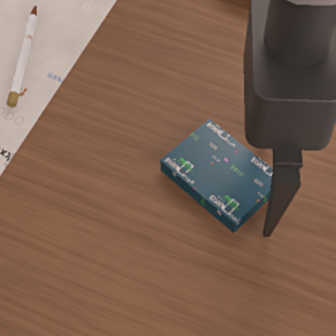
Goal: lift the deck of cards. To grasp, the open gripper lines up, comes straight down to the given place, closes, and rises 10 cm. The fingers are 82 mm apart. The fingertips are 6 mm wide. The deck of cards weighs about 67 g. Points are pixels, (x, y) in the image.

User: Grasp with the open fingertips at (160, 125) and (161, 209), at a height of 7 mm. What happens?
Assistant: It slips out as the fingers close.
